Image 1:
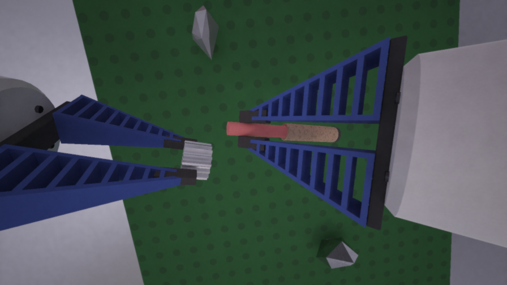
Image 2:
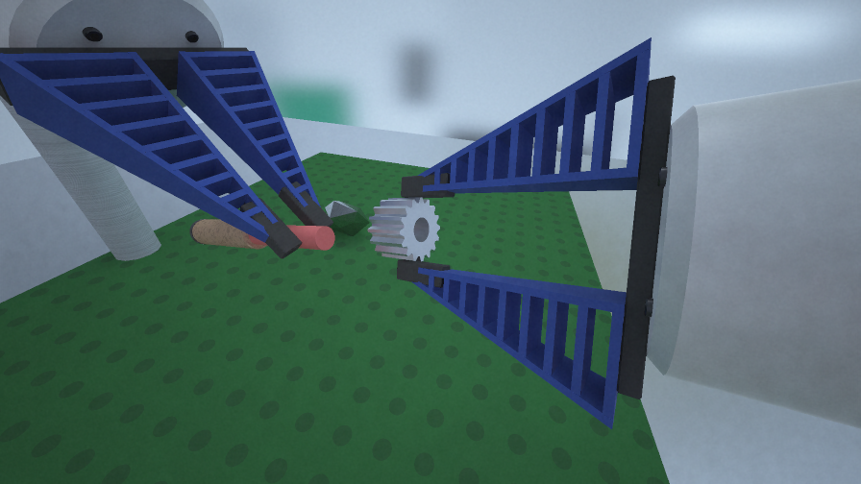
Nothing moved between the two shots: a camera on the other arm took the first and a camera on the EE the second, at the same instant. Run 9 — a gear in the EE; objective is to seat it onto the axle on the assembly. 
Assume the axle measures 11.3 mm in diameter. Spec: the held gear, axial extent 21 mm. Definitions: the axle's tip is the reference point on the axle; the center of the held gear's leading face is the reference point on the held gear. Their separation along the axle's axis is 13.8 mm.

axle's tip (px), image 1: (227, 128)
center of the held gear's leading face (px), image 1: (208, 161)
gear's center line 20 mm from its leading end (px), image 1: (184, 159)
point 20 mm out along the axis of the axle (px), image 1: (202, 126)
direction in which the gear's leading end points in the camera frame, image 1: [0.91, 0.14, 0.39]
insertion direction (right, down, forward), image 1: [0.94, 0.02, 0.35]
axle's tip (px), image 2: (325, 238)
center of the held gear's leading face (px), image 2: (390, 228)
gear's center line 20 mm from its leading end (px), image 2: (419, 229)
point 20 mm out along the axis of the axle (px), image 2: (357, 239)
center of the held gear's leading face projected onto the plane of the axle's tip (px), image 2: (370, 227)
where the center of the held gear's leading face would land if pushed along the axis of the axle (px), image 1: (224, 161)

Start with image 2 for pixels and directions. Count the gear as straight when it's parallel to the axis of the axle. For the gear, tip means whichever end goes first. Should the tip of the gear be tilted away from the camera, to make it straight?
No

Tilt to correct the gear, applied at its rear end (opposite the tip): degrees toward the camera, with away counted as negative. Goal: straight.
-7°

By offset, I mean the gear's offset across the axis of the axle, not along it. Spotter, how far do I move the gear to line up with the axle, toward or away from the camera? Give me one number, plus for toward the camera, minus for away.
+31.1 mm

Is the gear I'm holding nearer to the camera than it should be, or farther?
It's farther than it should be.

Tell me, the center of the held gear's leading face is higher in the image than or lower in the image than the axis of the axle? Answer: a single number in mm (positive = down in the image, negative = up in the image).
-6.3

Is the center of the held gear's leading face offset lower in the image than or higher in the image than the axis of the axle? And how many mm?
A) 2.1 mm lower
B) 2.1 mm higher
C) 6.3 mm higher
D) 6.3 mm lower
C

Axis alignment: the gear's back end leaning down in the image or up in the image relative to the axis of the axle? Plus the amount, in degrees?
down, 2°

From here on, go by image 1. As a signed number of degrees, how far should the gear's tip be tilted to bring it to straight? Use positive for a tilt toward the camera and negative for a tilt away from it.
+3°

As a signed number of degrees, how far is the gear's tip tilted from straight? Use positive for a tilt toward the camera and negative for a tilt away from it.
-3°

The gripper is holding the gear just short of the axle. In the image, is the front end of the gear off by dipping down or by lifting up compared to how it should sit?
down

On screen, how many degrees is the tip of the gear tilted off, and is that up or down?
7°, down
